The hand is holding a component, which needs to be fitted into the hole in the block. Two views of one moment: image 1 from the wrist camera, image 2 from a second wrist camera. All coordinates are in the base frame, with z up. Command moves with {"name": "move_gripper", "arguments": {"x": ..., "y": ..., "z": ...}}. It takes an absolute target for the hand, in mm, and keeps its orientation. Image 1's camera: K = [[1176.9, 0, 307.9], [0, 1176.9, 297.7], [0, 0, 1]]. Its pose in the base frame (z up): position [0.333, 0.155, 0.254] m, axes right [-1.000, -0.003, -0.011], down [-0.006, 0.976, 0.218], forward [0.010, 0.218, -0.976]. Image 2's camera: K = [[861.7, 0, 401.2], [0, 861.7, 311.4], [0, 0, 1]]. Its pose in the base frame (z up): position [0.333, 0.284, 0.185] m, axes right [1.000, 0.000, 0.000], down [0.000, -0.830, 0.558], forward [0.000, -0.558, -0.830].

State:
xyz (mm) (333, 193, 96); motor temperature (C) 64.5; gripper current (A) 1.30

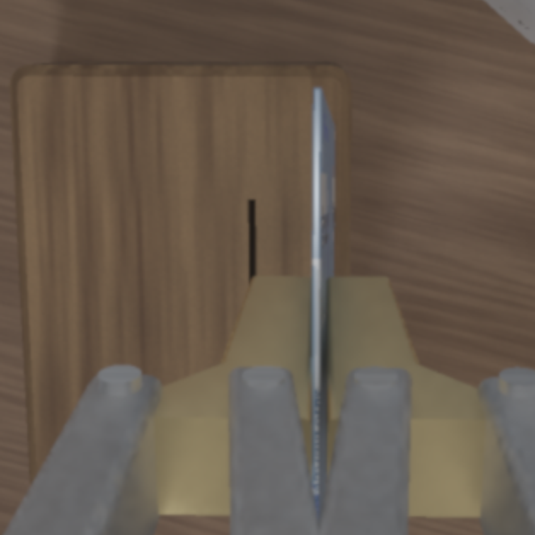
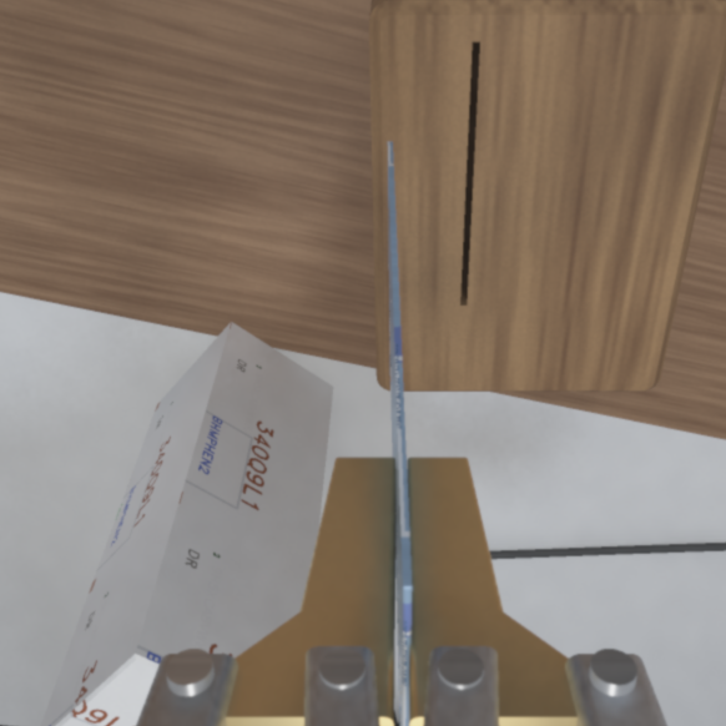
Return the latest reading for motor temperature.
64.5 C
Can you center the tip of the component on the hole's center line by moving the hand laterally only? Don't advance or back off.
{"name": "move_gripper", "arguments": {"x": 348, "y": 207, "z": 96}}
